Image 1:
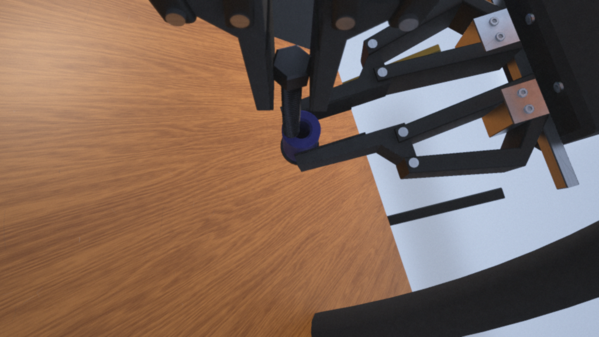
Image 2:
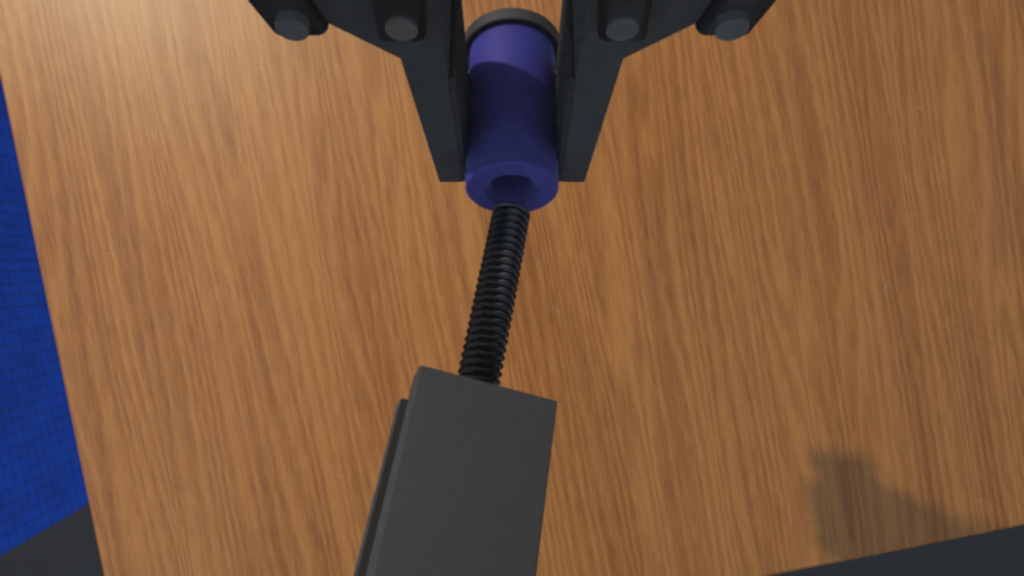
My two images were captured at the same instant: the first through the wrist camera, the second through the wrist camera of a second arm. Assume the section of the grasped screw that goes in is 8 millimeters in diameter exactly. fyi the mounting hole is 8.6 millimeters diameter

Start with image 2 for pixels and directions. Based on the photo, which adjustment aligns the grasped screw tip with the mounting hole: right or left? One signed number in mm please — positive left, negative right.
-0.1
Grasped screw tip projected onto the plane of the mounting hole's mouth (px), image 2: x=511, y=203
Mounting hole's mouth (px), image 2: x=512, y=190
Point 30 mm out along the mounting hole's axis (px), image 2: x=512, y=332
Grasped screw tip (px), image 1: x=291, y=130
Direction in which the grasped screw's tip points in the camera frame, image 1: [-0.02, 0.33, 0.94]
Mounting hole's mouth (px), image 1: x=301, y=129

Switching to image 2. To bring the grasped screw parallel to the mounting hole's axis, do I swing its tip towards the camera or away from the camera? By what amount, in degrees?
3 degrees towards

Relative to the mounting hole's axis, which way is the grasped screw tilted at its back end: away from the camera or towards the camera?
Towards

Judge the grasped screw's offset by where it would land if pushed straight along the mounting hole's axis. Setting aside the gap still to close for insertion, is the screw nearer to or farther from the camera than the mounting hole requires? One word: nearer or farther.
farther

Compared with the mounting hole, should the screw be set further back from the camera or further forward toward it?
Further forward
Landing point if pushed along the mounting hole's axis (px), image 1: x=291, y=131
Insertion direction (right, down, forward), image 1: [-0.02, 0.17, 0.99]
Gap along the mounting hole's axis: 2.1 mm
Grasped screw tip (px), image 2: x=511, y=212

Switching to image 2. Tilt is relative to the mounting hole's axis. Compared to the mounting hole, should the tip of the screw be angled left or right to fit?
Left.

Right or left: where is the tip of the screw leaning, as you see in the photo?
right
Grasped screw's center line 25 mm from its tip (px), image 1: x=291, y=104

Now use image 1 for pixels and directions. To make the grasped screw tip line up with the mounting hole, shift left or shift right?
Right

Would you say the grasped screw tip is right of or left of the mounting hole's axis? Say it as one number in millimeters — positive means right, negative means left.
-4.7
